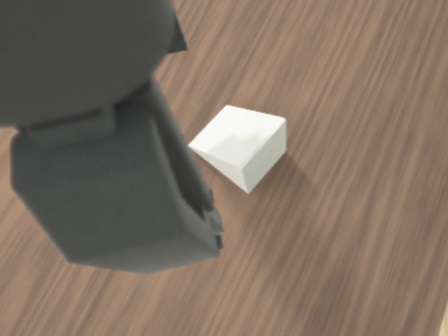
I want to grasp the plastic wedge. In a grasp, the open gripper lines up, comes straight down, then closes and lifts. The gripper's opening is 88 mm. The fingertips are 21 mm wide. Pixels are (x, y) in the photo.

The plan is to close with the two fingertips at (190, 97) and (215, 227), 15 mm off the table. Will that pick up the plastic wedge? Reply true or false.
false
